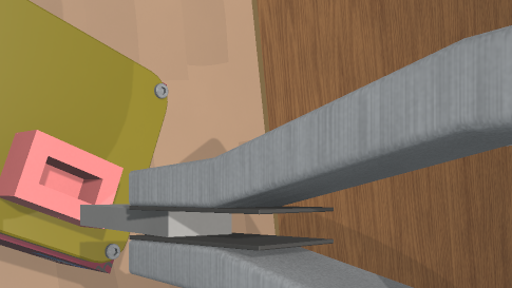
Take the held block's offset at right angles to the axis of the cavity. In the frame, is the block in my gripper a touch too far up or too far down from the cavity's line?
down
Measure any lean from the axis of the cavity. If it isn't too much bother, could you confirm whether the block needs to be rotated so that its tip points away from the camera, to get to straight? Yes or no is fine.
No
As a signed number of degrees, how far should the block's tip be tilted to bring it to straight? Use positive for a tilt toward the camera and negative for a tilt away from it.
+4.8°
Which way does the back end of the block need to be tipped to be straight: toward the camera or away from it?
The back end needs to be tipped away from the camera.
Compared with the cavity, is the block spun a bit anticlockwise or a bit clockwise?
anticlockwise
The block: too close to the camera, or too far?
Too close
